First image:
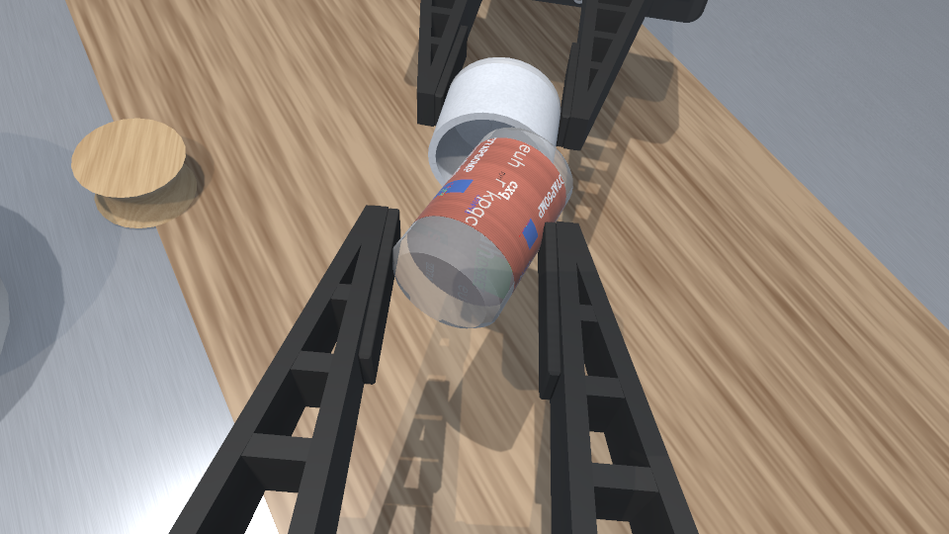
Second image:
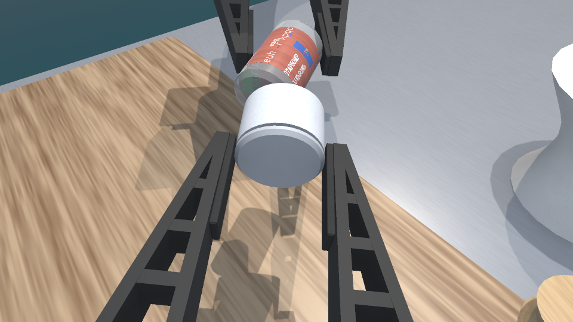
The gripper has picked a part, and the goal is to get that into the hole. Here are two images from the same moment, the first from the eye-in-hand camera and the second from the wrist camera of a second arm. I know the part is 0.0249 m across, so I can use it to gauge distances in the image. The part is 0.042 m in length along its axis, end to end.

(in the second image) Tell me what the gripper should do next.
Swing the part's tail end 17° to the left, pivoting on its leading end. Shift the part 9.4 mm to the right and 3.3 mm away from the viewer. Then guide it straight in.
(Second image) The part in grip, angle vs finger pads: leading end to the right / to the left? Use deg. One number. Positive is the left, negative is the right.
24
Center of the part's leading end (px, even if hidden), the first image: (526, 168)
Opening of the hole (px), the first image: (489, 164)
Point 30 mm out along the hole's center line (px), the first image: (466, 257)
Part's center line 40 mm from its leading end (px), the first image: (443, 285)
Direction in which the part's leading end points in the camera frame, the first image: [0.47, -0.67, 0.57]
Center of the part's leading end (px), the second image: (261, 99)
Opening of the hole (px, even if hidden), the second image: (283, 115)
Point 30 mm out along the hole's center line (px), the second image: (288, 68)
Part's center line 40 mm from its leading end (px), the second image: (296, 46)
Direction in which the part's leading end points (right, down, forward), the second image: [-0.36, 0.71, -0.60]
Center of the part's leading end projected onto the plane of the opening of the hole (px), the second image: (260, 105)
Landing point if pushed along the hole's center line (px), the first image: (528, 159)
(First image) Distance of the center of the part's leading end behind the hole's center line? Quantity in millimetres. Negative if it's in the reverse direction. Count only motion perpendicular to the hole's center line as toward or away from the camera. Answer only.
-4.3
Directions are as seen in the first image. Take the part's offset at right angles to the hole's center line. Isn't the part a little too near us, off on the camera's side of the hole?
Yes
